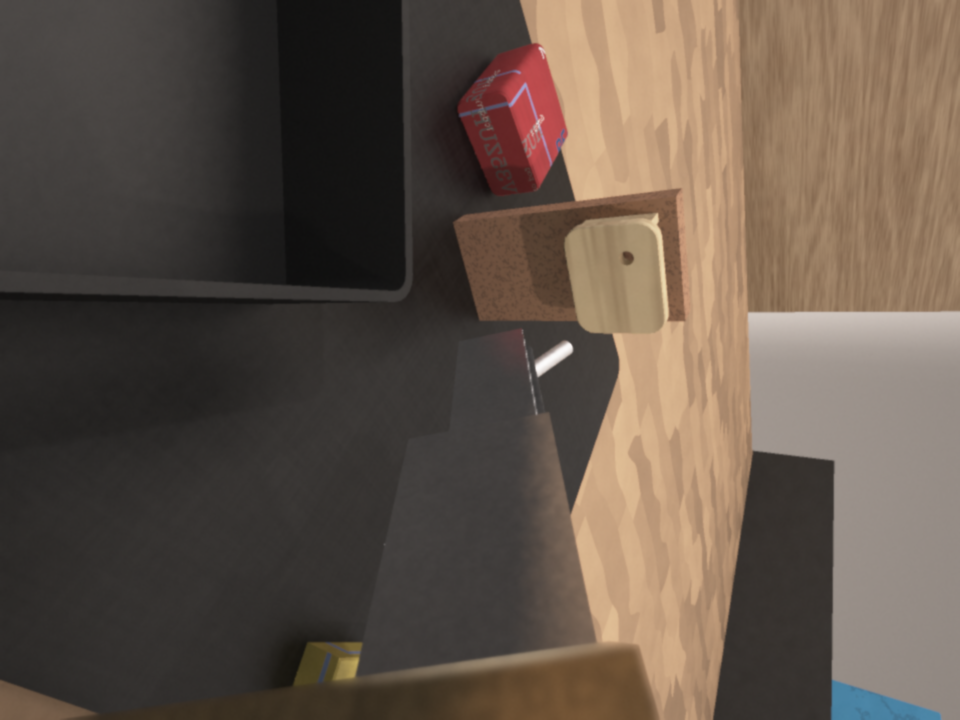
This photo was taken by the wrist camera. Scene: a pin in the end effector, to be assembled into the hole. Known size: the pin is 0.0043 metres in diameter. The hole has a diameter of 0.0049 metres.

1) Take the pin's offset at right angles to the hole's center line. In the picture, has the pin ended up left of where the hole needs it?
Yes
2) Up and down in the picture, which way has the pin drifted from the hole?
Down
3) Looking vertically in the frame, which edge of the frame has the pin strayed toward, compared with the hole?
The bottom edge
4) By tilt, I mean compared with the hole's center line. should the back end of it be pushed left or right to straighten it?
right
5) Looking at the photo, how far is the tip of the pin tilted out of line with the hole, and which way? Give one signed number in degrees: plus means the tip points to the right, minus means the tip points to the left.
17°
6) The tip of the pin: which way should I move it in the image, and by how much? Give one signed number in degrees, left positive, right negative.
17°
